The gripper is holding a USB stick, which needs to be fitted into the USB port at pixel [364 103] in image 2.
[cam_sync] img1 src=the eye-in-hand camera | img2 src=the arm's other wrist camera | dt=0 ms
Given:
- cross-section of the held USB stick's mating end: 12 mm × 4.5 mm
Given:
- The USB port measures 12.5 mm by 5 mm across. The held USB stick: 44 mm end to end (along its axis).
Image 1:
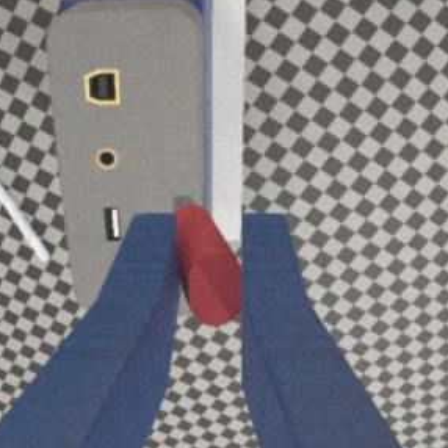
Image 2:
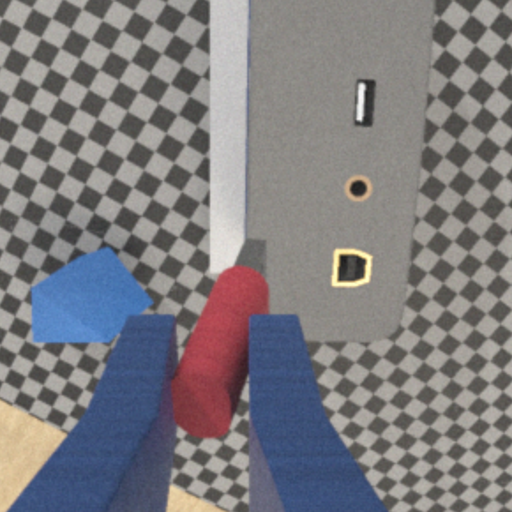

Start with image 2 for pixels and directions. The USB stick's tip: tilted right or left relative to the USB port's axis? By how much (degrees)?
Right, 13°
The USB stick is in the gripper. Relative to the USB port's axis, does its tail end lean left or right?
Left
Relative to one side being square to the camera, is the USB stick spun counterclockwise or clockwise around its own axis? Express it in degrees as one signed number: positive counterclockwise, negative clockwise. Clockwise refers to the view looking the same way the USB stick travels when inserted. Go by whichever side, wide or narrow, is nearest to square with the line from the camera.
19
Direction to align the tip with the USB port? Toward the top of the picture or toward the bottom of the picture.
Up
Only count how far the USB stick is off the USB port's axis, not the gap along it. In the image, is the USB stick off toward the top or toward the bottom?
Bottom
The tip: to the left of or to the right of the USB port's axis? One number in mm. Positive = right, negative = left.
-27.8
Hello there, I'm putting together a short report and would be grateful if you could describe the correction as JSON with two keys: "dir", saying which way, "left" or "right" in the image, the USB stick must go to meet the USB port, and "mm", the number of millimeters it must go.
{"dir": "right", "mm": 27.8}
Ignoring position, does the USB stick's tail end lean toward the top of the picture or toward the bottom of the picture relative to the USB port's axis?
Down
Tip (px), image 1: (183, 219)
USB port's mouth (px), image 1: (112, 224)
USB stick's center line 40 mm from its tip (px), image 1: (213, 283)
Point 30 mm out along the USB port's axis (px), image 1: (95, 273)
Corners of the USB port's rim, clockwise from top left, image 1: (103, 207), (118, 207), (121, 241), (106, 241)
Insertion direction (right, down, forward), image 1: [0.00, -0.54, 0.84]
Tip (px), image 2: (256, 263)
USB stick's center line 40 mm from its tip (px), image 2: (205, 392)
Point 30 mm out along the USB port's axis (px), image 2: (385, 128)
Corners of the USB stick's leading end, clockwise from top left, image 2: (245, 237), (267, 239), (267, 288), (246, 286)
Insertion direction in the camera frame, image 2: [0.00, -0.54, 0.84]
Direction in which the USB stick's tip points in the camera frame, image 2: [0.22, -0.66, 0.72]
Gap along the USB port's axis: 46.3 mm
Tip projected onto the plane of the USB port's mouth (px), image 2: (254, 195)
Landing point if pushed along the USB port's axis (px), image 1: (194, 149)
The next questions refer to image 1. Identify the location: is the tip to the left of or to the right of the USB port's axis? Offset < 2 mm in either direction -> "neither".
Right
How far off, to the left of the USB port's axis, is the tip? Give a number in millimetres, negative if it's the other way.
-18.6
